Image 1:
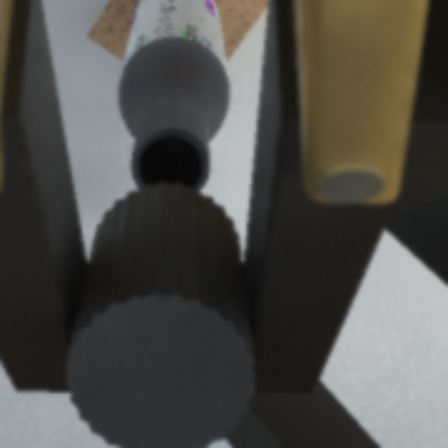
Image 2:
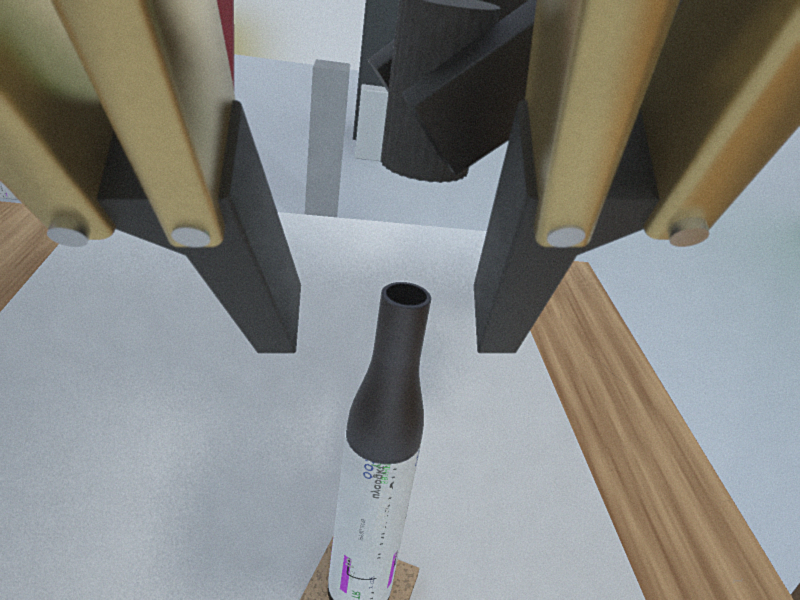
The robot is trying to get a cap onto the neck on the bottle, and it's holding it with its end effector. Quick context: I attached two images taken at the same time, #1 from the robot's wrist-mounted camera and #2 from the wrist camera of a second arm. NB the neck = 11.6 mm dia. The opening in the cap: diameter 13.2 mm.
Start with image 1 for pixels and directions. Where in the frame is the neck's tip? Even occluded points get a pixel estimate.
(170, 167)

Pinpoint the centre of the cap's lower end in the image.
(166, 253)

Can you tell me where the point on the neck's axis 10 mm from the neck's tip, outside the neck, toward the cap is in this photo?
(169, 190)

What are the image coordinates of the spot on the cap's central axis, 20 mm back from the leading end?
(162, 329)

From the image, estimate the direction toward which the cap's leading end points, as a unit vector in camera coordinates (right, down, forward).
[0.00, -0.43, 0.90]

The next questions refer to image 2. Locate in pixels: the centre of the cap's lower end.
(424, 165)

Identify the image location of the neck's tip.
(406, 294)

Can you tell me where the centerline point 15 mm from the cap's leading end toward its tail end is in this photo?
(436, 90)

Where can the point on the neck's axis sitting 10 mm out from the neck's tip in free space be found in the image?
(412, 255)

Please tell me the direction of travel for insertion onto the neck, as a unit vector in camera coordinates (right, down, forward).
[-0.13, 0.84, 0.52]

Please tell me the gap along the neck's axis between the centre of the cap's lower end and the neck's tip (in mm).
30.7

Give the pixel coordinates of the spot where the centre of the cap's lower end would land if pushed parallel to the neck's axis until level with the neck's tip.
(403, 294)

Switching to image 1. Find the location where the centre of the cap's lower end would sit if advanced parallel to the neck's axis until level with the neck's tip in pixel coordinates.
(170, 171)

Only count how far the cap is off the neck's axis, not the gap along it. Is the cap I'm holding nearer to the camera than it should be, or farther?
It's farther than it should be.

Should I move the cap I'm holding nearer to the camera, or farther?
I should move it nearer.

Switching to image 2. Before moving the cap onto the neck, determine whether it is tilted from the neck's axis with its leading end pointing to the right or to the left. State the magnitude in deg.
0°
